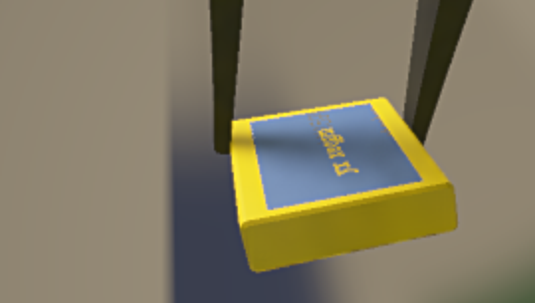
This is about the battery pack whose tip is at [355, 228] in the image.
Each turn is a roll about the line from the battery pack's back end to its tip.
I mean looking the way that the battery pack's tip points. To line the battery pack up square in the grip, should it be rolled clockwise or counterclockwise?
Counterclockwise
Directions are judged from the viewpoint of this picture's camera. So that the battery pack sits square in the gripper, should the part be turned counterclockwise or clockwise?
Clockwise
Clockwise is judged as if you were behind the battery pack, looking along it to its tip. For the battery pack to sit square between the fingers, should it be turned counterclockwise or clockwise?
Counterclockwise
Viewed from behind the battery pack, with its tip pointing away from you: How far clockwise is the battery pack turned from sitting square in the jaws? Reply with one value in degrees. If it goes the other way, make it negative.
17
